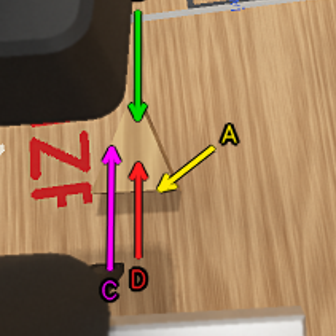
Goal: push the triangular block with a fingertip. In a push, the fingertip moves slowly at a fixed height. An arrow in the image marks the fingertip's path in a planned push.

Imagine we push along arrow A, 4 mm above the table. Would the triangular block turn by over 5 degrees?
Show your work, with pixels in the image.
The push goes from (212, 148) to (160, 189).
In the image, it goes mostly left.
The center of mass is at (137, 157).
The push's line passes below the center of mass.
Pushing left, below the center of mass, turns it clockwise.
Answer: Yes
